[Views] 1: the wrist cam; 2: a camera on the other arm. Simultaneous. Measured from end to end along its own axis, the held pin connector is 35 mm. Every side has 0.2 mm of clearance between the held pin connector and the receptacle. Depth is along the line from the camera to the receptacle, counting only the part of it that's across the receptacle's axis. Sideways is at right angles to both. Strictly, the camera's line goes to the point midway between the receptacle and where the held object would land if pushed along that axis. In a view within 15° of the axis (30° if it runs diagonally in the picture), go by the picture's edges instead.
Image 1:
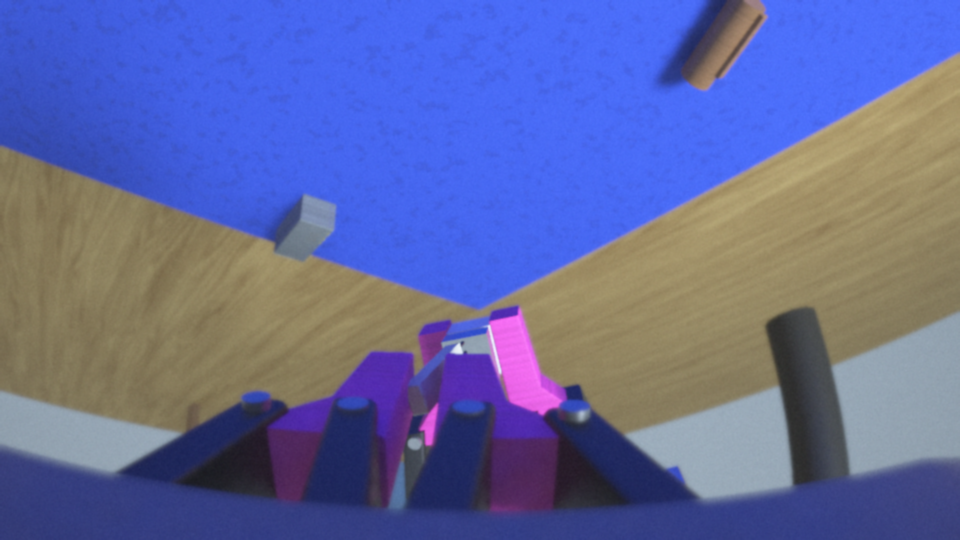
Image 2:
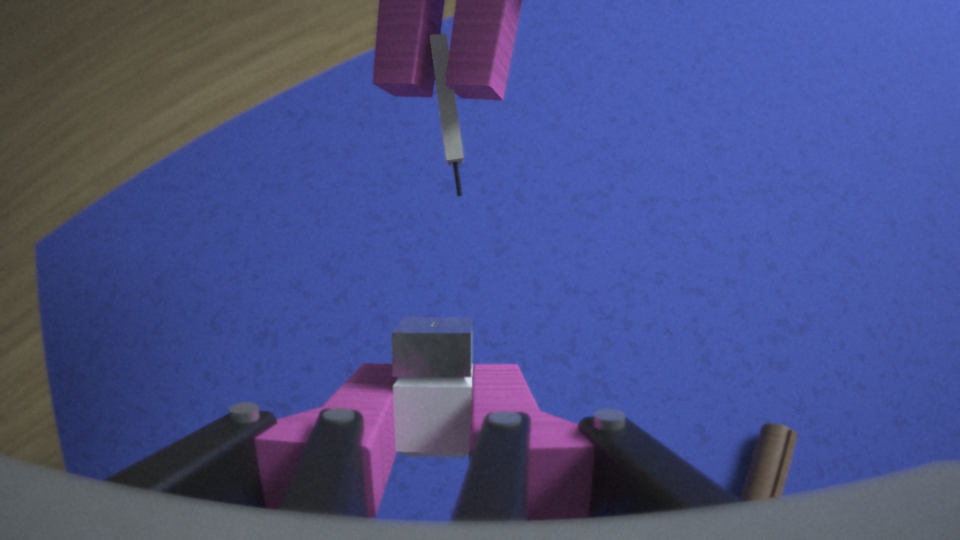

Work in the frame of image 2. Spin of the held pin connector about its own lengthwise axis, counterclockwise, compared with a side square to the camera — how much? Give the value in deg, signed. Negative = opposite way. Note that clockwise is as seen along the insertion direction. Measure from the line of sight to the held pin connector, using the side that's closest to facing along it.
+2
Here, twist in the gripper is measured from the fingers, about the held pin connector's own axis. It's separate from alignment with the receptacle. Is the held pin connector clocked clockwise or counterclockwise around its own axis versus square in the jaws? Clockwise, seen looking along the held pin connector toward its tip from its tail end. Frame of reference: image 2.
counterclockwise
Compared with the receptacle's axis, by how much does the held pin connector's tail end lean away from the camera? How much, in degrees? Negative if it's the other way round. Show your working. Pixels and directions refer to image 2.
Tip at (459, 195)
30 mm back along its center line: (440, 58)
If it were straight, that would be at (460, 55)
The difference has a component of 1.5 px farther from the camera
At about 1.44 px/mm, that's 1.5 / 1.44 = 1.0 mm
Its tail end leans asin(1.0 / 30) = 2° that way, so its tip points closer to the camera
So: +2
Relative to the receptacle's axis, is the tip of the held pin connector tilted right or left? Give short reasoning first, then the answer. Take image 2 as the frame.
Tip at (459, 195)
30 mm back along its center line: (440, 58)
If it were straight, that would be at (460, 55)
The difference has a component of 19.4 px left
At about 4.73 px/mm, that's 19.4 / 4.73 = 4.1 mm
Its tail end leans asin(4.1 / 30) = 8° that way, so its tip points right
So: right
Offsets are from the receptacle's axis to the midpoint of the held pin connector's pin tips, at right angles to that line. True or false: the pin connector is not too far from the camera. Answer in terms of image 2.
False
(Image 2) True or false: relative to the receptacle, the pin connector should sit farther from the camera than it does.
False
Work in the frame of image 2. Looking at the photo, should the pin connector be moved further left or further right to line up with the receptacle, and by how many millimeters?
Further left, 4.9 mm
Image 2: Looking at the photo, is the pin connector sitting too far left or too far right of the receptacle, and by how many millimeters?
Too far right, 4.9 mm
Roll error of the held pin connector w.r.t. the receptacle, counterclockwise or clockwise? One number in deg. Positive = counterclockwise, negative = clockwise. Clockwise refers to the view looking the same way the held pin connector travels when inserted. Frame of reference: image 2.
+3
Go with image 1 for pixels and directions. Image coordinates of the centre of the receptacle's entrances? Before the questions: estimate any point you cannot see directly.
(470, 363)
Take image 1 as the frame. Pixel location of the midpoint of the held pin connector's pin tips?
(464, 347)
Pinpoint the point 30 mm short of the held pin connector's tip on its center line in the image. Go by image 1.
(424, 391)
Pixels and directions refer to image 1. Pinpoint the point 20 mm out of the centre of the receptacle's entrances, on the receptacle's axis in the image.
(461, 388)
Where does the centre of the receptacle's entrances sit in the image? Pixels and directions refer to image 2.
(434, 324)
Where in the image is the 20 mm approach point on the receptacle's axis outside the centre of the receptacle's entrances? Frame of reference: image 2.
(434, 216)
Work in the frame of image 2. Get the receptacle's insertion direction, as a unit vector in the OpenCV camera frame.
[0.00, 1.00, 0.08]
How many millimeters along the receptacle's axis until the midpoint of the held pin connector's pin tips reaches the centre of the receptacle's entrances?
24.5 mm
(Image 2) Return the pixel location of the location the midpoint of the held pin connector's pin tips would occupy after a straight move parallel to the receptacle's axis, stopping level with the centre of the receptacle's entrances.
(459, 314)
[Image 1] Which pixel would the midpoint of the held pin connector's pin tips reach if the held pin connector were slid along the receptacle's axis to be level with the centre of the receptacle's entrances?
(474, 322)
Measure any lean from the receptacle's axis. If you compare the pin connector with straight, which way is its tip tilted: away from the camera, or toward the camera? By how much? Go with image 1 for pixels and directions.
Toward the camera, 3 degrees
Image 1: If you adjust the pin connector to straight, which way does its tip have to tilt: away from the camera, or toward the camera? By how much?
Away from the camera, 3 degrees
